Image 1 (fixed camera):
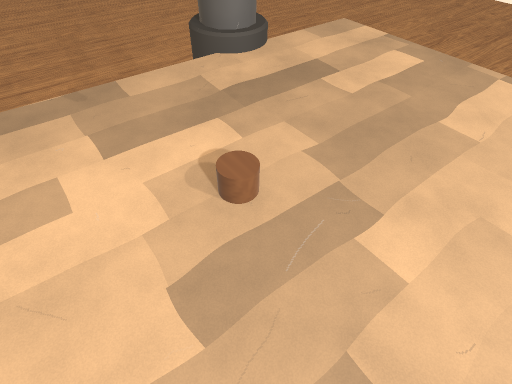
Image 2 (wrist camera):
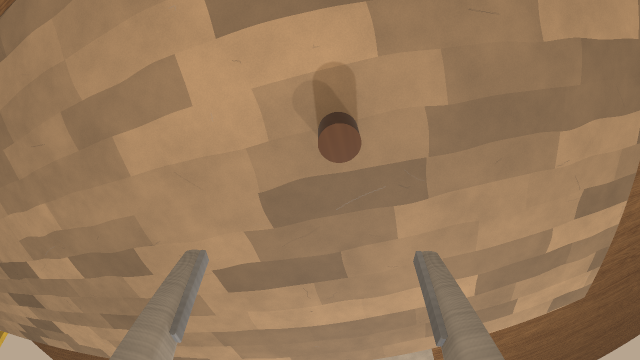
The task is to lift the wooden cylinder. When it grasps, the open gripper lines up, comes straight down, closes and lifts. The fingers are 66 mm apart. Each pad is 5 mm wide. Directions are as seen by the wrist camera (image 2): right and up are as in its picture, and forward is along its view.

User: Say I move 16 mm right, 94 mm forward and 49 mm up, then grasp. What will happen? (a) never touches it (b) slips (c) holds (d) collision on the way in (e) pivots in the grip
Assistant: c

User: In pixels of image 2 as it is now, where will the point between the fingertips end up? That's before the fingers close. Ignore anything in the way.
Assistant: [340, 139]
